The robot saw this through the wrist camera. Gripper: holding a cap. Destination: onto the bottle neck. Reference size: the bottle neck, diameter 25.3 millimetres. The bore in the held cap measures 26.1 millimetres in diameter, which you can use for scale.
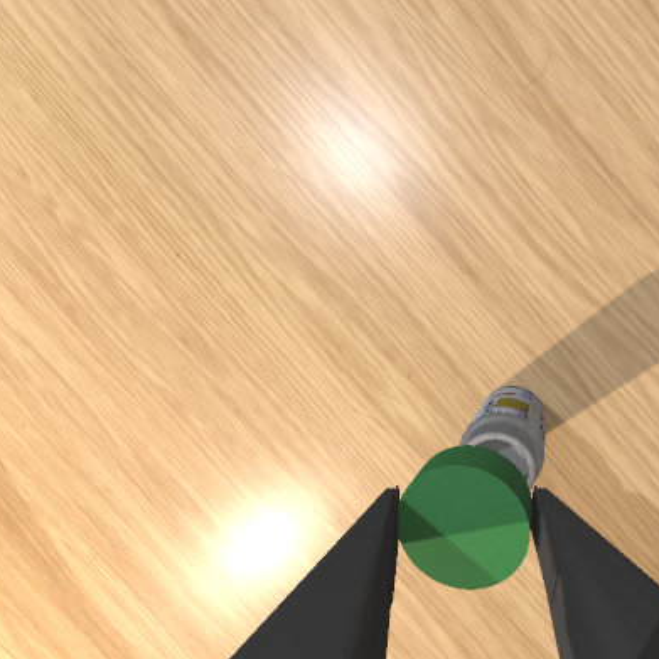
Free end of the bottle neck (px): (495,470)
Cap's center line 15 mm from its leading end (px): (460,529)
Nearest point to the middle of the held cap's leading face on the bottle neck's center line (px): (483,508)

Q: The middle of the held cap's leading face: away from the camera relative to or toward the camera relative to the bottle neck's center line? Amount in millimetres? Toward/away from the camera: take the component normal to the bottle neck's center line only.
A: Toward, 0.7 mm
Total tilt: 0 deg
